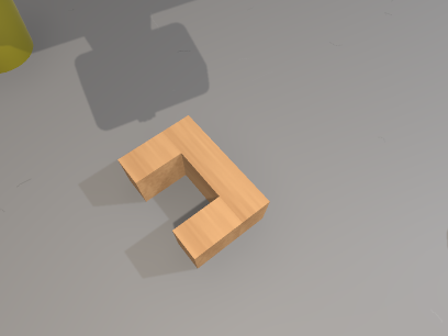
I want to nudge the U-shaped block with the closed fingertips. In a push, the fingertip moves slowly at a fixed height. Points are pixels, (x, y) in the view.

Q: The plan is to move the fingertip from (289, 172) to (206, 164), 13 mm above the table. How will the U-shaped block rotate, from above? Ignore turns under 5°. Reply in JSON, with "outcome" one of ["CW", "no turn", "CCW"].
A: {"outcome": "CCW"}
